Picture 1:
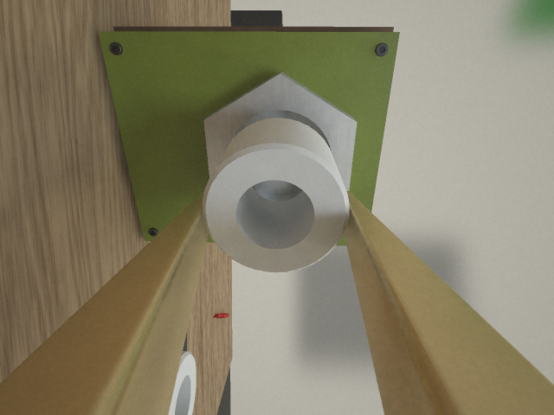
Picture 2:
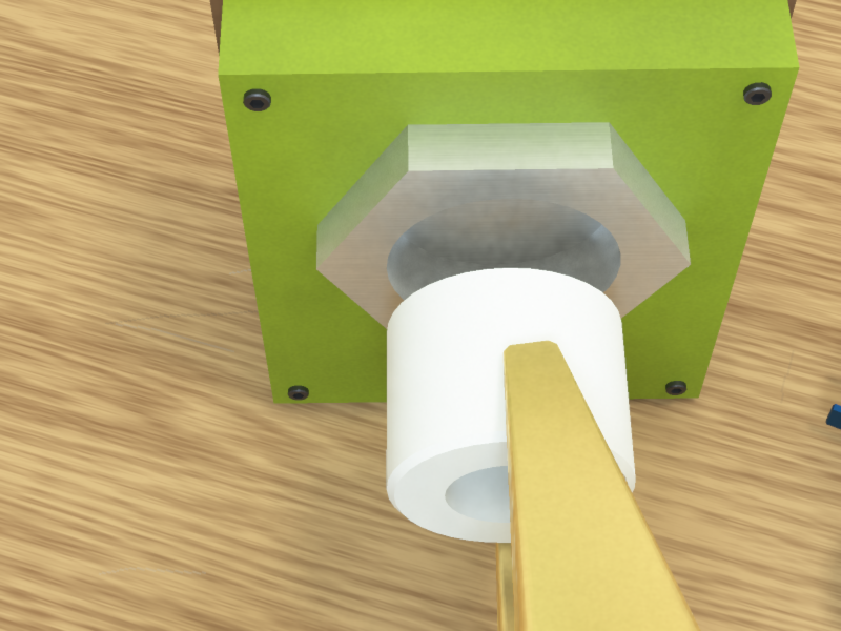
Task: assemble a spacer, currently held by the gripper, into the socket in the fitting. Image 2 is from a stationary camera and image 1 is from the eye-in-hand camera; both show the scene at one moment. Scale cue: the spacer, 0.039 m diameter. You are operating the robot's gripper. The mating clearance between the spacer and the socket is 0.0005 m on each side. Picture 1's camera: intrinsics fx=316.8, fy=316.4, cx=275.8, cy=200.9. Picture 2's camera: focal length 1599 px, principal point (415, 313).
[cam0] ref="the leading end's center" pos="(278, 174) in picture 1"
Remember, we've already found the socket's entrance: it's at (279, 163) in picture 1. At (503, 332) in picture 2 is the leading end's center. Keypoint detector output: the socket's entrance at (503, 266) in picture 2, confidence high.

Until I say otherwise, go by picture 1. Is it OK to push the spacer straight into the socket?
Yes. It's lined up and straight, so slide it straight in.
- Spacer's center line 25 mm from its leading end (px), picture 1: (275, 208)
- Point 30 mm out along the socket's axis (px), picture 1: (276, 197)
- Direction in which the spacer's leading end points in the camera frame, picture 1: [0.03, -0.45, 0.89]
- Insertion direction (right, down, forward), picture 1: [0.04, -0.45, 0.89]
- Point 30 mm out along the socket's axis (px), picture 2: (511, 422)
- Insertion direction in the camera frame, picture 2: [-0.01, -0.85, 0.52]
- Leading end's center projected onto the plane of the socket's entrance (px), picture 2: (500, 266)
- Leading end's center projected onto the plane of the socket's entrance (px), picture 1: (279, 161)
